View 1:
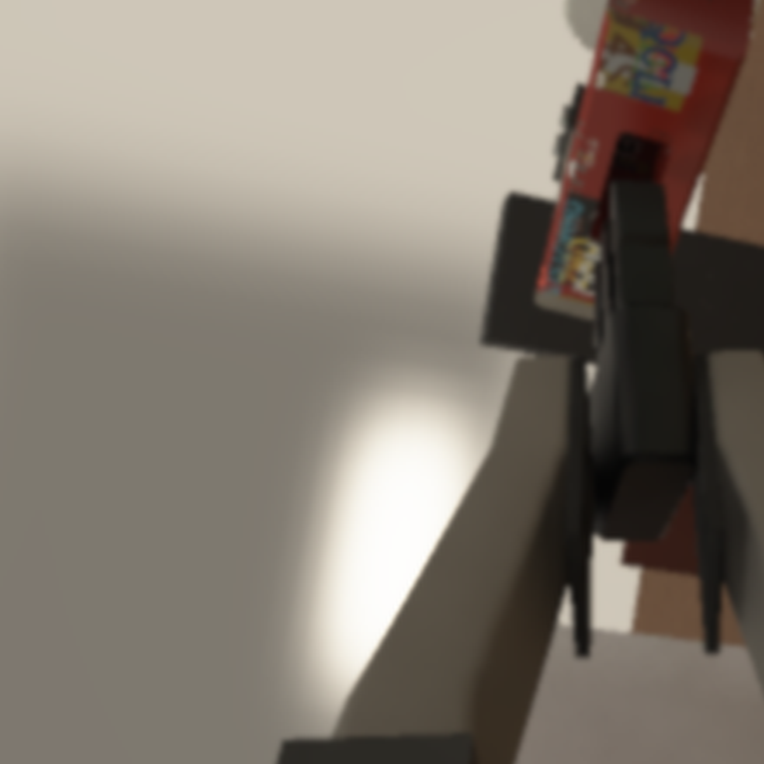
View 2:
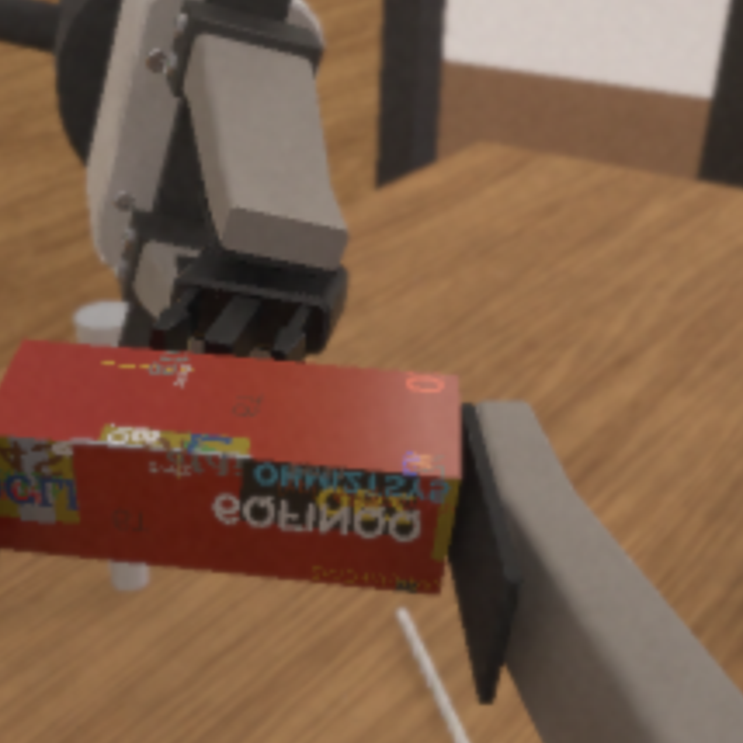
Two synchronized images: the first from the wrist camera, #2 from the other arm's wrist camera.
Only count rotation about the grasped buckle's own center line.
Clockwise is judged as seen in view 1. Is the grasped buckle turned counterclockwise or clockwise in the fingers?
clockwise
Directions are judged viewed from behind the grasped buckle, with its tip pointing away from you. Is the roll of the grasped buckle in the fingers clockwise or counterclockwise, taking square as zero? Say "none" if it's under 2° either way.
clockwise
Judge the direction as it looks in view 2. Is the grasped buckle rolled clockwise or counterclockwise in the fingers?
counterclockwise
